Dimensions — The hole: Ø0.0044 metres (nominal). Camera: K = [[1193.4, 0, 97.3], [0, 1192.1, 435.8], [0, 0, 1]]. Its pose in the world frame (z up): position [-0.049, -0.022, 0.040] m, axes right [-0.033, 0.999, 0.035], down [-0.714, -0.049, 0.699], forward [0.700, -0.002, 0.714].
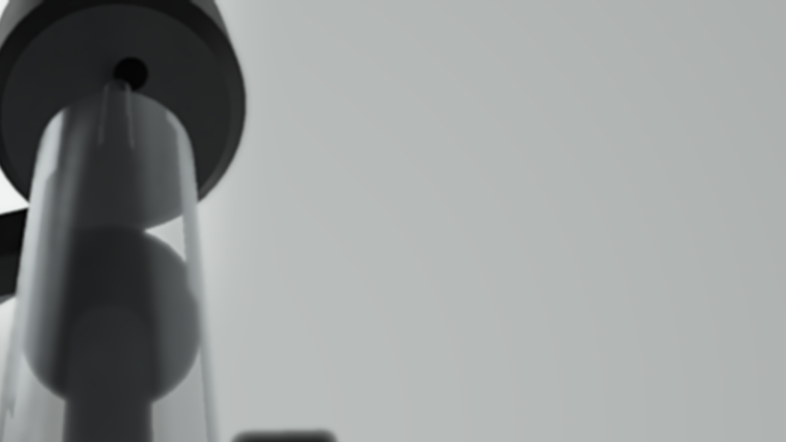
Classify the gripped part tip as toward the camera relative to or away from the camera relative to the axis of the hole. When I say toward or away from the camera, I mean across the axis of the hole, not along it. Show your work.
Tip at (117, 92), hole at (130, 74)
Gap along the axis ≈ 3.0 mm
Pushed straight in, it lands at (116, 83)
Its miss has a component of 7.0 px away from the camera
Scale that way ≈ 7.96 px/mm
Offset = 7.0 / 7.96 = 0.9 mm
Answer: away
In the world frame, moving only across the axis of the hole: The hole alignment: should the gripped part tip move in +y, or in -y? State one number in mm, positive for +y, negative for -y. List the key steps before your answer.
Move right ≈ 1.9 mm, along [0.02, 1.00, -0.10]
Move away from the camera ≈ -0.9 mm, along [-0.16, 0.10, 0.98]
y: 1.9 × 1.0 + -0.9 × 0.1 = 1.8 mm
Answer: 1.8
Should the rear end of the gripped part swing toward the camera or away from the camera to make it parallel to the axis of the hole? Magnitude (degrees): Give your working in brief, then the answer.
If it were straight, the gripped part would be seen about 20° from end-on
It's seen about 21° from end-on
Its rear end leans 21 - 20 = 1° away from the camera, so its tip points toward the camera
Answer: toward, 1°
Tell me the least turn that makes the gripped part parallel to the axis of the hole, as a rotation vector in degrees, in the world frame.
[0, -1, -3]
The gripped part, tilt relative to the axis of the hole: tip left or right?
right
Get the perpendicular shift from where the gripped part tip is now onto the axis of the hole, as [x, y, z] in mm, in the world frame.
[0.2, 1.8, -1.0]
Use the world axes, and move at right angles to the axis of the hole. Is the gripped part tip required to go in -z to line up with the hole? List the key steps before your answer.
Move right ≈ 1.9 mm, along [0.02, 1.00, -0.10]
Move away from the camera ≈ -0.9 mm, along [-0.16, 0.10, 0.98]
z: 1.9 × -0.1 + -0.9 × 0.98 = -1.1 mm
Answer: yes
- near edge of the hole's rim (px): (128, 56)
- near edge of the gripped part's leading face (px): (115, 79)
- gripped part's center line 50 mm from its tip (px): (111, 305)
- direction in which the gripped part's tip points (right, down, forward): [0.02, -0.61, 0.79]
